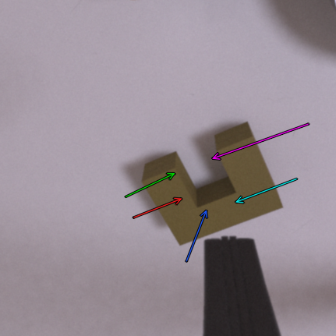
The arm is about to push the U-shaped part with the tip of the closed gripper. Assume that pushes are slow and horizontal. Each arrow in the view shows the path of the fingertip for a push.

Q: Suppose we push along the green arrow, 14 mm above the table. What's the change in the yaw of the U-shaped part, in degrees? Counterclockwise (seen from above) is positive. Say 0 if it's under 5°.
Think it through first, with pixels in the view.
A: The push goes from (125, 196) to (174, 173).
In the view, it goes mostly right.
The center of mass is at (214, 189).
The push's line passes above the center of mass.
Pushing right, above the center of mass, turns it clockwise.
Answer: -19
